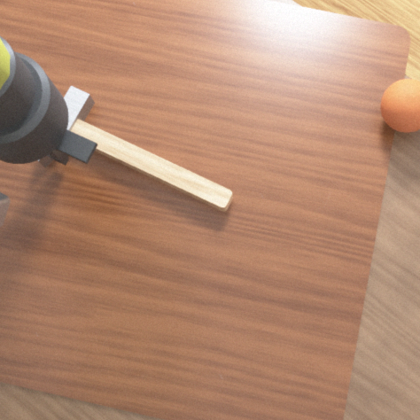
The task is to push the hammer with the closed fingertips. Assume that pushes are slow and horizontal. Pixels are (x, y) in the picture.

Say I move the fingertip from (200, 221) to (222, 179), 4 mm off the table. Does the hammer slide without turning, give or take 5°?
No.
